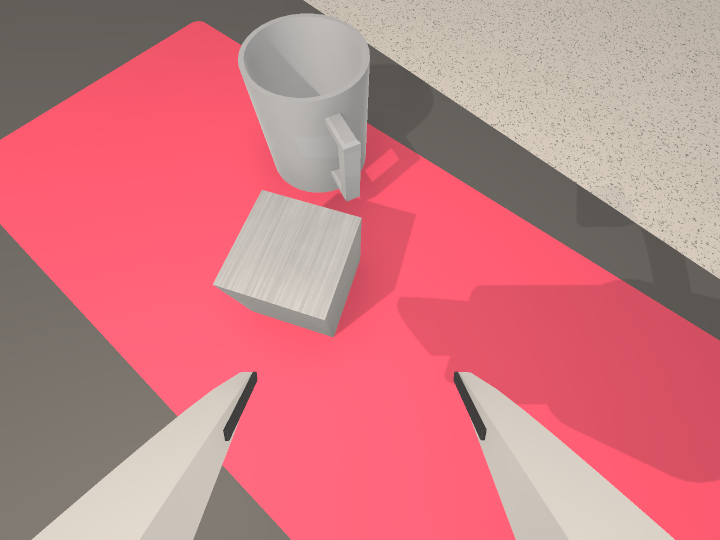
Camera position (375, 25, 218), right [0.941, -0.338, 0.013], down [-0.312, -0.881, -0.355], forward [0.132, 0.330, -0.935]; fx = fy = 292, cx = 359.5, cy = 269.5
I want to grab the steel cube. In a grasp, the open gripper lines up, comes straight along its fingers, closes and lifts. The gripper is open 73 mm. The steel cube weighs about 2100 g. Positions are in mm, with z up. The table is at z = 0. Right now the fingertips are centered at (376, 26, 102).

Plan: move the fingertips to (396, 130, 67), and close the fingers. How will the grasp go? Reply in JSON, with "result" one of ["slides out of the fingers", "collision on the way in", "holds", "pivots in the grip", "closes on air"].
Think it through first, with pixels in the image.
Open fingertips: (270, 194) and (389, 195)
Their height above the table: 67 mm
Way in: clear.
Between the pads: nothing. They close 1 mm short of it.
Answer: {"result": "closes on air"}
